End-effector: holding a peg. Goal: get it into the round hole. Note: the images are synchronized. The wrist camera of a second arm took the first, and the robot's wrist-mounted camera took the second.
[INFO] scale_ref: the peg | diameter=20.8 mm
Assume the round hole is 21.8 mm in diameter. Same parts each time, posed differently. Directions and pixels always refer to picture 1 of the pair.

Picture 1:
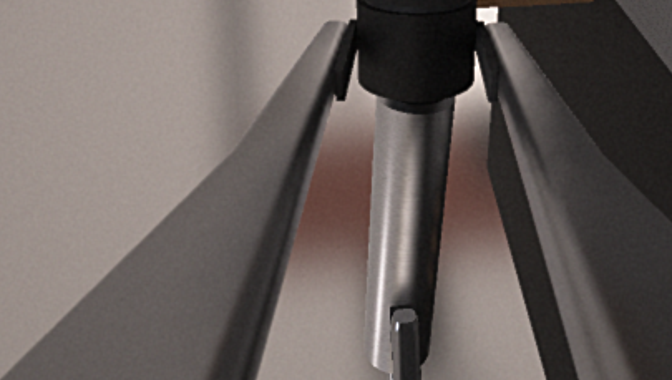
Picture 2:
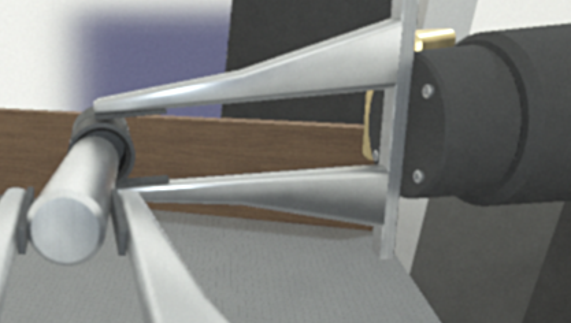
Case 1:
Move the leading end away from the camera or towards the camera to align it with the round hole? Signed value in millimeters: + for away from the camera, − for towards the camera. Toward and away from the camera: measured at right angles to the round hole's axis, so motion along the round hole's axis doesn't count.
-3.1
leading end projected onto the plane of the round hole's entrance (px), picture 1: (416, 72)
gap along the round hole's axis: 4.5 mm

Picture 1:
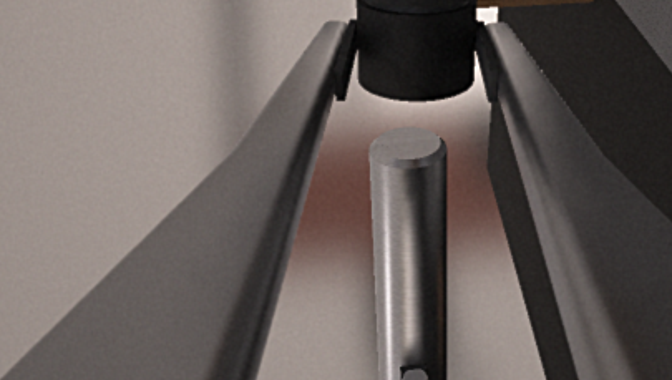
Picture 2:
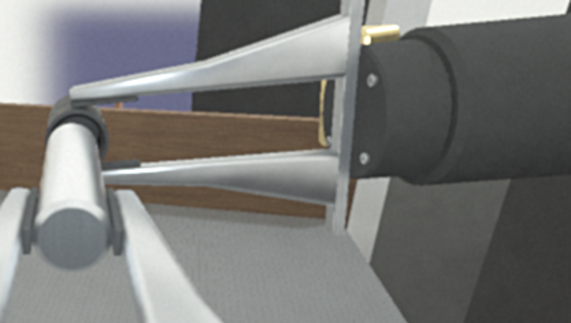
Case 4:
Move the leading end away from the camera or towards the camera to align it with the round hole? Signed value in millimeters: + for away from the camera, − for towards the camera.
-2.3
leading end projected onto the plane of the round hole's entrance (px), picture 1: (408, 73)
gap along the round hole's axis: 19.7 mm
